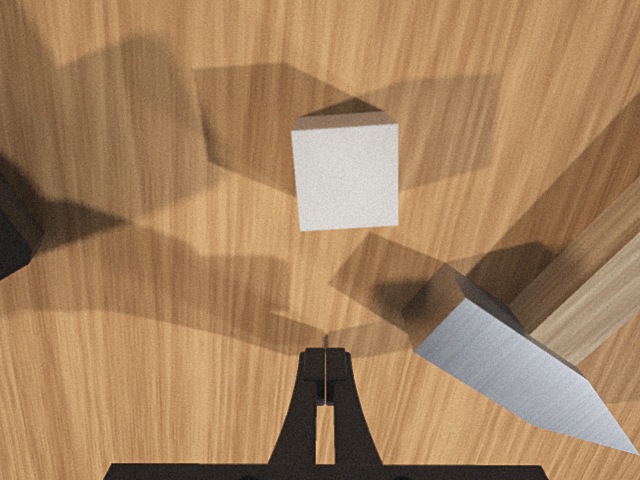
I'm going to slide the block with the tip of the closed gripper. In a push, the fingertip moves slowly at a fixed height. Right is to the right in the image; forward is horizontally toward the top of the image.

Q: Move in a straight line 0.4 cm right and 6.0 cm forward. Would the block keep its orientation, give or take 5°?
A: Yes
